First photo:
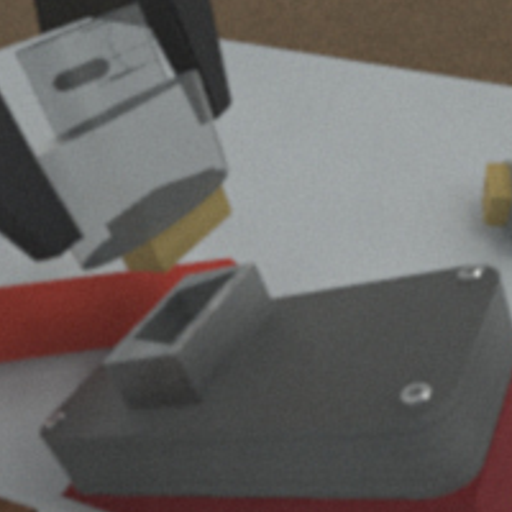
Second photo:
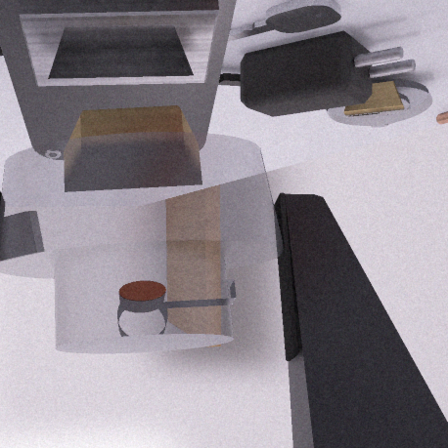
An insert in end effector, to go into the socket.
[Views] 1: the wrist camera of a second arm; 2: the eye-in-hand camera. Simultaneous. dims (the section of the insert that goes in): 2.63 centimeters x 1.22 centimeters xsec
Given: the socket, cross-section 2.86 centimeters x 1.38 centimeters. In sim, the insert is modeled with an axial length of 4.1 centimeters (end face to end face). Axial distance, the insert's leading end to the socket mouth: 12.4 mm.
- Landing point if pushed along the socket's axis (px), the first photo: (204, 301)
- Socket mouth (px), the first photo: (180, 309)
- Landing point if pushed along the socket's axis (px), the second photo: (129, 70)
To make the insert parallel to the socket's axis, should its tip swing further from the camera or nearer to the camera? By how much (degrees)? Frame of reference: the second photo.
1° further
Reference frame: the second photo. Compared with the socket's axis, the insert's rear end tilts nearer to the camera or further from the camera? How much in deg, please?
1° further
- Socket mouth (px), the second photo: (120, 52)
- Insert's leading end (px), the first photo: (176, 246)
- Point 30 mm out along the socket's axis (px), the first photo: (109, 171)
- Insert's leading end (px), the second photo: (130, 125)
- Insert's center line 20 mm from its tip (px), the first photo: (132, 146)
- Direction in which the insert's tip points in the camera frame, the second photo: [-0.05, -0.95, 0.32]
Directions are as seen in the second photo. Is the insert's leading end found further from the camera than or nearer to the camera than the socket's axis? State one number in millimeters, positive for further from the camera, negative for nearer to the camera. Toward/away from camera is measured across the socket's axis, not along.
5.1
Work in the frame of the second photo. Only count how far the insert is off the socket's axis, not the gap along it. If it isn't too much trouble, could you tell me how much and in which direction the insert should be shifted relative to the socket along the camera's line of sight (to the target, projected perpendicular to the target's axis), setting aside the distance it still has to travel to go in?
5.1 mm toward the camera
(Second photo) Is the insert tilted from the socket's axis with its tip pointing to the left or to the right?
Left
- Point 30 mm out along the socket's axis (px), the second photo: (121, 199)
